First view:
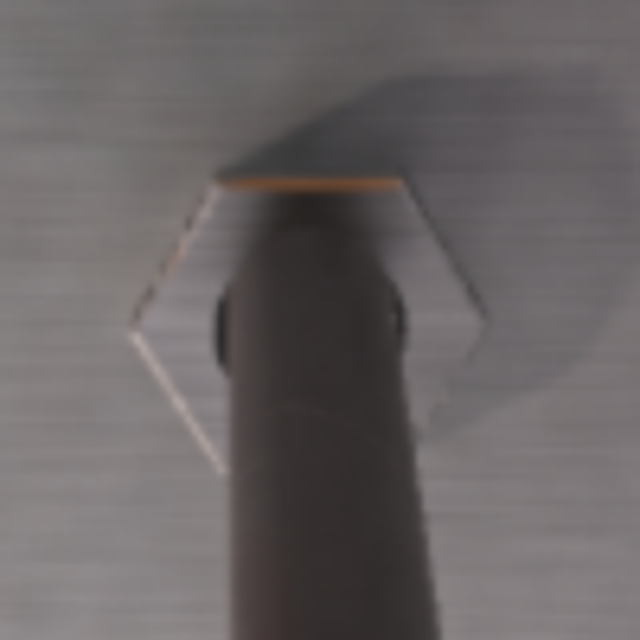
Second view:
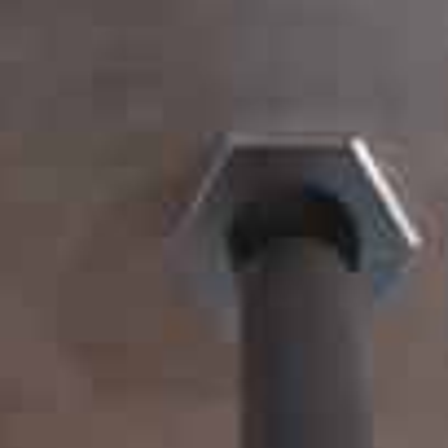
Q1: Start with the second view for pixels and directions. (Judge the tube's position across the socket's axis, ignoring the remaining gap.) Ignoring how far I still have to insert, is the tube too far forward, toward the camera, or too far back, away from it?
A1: It's too far back.

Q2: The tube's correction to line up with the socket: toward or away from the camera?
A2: Toward

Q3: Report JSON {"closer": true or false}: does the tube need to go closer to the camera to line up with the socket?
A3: {"closer": true}
